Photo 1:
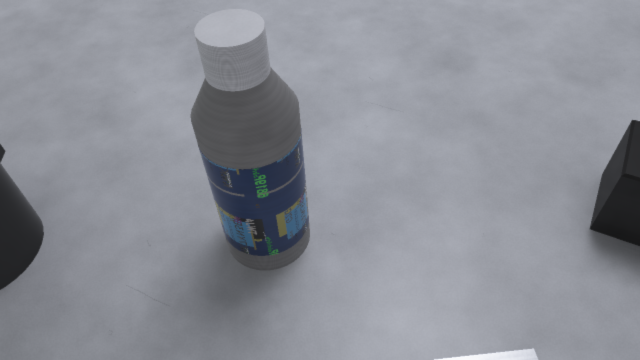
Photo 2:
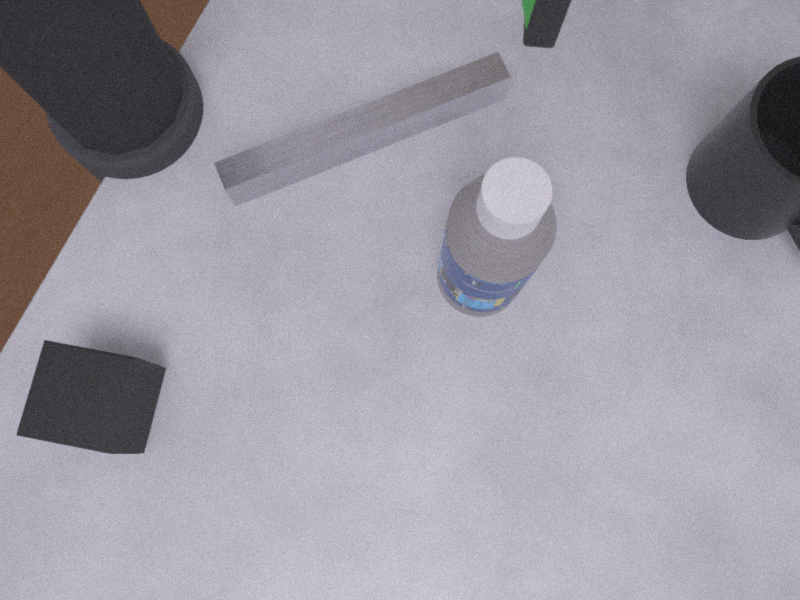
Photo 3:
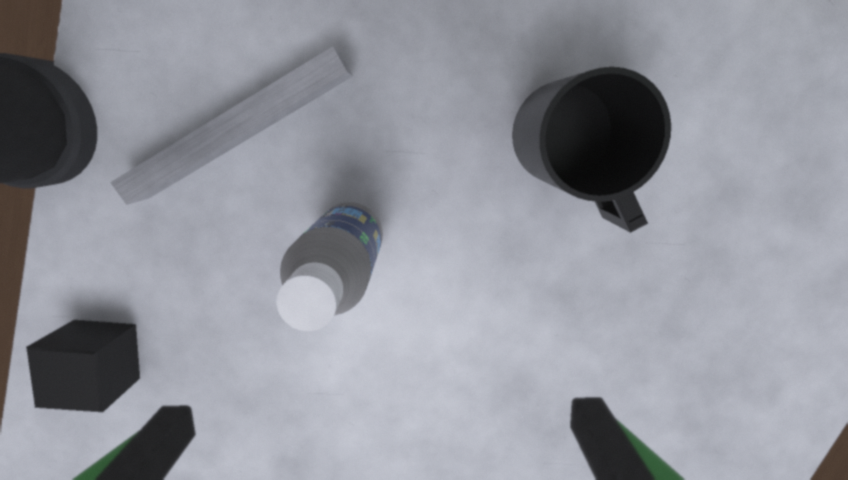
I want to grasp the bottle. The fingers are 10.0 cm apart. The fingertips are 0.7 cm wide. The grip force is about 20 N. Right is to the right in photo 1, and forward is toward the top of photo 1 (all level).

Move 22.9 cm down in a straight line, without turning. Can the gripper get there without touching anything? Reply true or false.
false
